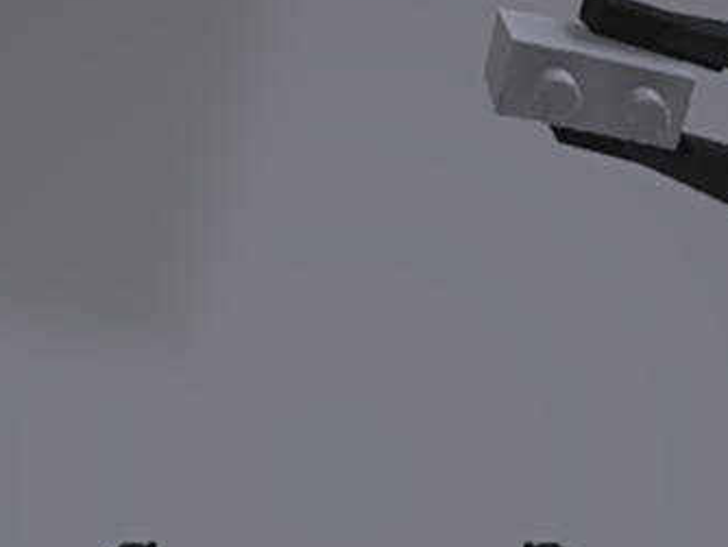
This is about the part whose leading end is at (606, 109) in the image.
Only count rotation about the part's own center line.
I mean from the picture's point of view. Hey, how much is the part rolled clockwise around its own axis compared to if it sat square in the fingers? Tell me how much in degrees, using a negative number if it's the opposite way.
-4
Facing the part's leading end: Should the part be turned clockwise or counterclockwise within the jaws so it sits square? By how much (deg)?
clockwise, 4°
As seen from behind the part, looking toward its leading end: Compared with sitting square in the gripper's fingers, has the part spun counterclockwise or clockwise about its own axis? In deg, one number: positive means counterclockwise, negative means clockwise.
-4
